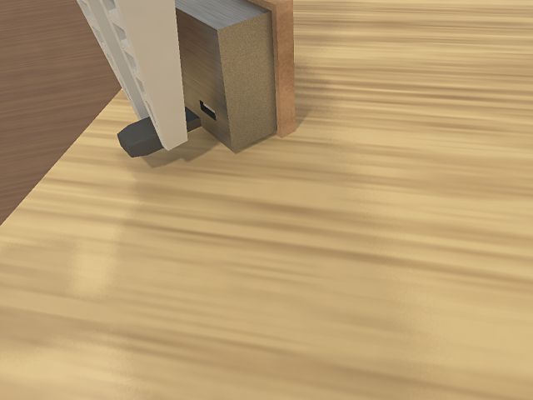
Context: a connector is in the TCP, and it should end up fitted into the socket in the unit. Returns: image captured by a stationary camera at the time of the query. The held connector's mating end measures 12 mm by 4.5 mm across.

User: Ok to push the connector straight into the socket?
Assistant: Yes. It's lined up and straight, so push it straight in.
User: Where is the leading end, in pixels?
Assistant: [193, 116]
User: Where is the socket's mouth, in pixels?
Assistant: [207, 110]
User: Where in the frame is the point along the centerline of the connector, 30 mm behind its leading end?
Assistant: [129, 143]
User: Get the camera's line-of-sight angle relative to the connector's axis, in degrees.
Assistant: 69°
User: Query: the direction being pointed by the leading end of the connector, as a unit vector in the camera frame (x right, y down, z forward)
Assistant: [0.80, -0.43, 0.41]
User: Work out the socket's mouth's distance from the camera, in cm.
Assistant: 21.1 cm
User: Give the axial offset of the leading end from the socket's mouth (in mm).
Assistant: 7.0 mm
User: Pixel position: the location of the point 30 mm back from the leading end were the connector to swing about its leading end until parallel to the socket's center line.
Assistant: [129, 143]
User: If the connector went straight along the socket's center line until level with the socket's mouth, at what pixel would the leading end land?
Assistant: [207, 110]
